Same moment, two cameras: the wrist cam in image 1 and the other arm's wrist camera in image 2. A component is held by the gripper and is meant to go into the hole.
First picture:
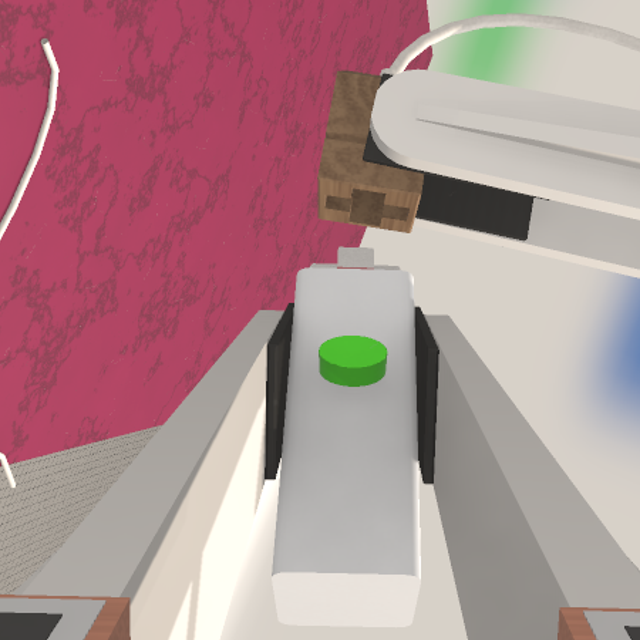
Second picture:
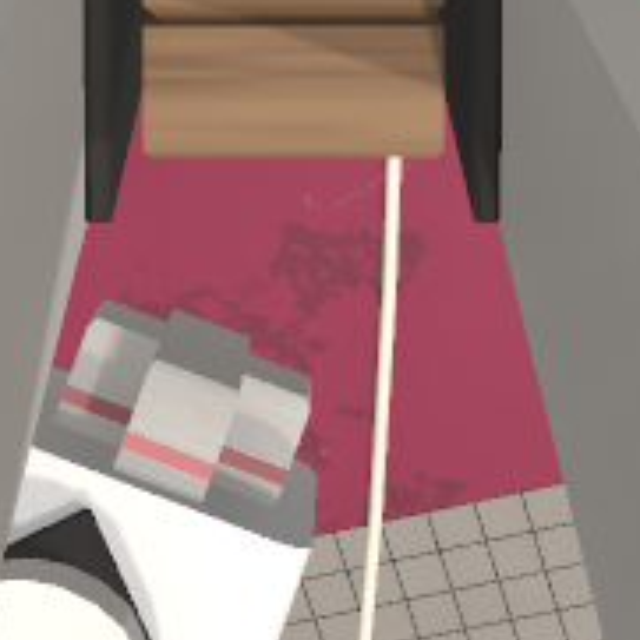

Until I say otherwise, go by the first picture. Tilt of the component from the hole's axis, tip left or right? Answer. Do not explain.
left
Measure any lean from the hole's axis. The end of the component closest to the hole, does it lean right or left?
It leans left.
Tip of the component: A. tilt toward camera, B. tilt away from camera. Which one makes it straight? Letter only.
A
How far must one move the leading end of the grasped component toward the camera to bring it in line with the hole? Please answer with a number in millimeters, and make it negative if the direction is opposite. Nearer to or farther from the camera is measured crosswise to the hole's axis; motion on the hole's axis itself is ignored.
-5.9
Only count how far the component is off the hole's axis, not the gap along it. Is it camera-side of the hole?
Yes.
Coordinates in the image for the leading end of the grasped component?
(355, 275)
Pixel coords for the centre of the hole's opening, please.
(366, 208)
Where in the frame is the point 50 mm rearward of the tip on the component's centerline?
(347, 547)
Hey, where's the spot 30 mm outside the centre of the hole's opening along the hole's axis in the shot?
(341, 360)
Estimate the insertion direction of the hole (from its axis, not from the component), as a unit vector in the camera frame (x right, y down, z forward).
[0.15, -0.94, 0.32]
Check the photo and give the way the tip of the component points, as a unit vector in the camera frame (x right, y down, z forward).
[0.01, -0.78, 0.63]
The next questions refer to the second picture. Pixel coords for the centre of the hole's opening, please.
(292, 119)
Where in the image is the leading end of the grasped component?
(205, 347)
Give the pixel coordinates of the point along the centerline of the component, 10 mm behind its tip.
(154, 489)
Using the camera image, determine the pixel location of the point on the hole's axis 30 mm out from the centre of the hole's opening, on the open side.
(292, 553)
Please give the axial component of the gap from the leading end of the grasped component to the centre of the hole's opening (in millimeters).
15.7 mm
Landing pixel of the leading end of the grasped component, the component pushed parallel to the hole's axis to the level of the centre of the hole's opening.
(204, 120)
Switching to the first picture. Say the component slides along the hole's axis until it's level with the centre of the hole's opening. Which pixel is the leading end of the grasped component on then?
(368, 195)
